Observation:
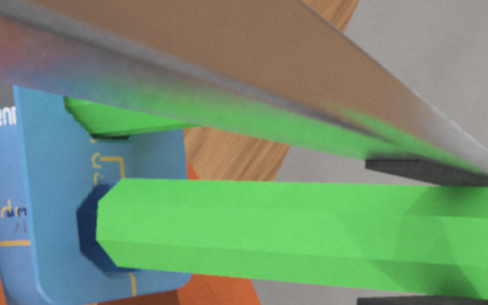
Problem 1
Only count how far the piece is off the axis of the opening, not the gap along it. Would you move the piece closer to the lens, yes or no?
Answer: No
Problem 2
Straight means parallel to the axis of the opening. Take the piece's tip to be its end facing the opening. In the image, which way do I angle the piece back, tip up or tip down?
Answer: Tip down
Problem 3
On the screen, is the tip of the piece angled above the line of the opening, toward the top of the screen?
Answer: Yes
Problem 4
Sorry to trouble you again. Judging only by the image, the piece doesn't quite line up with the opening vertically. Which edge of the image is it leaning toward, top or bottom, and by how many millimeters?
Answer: Top, 1 mm
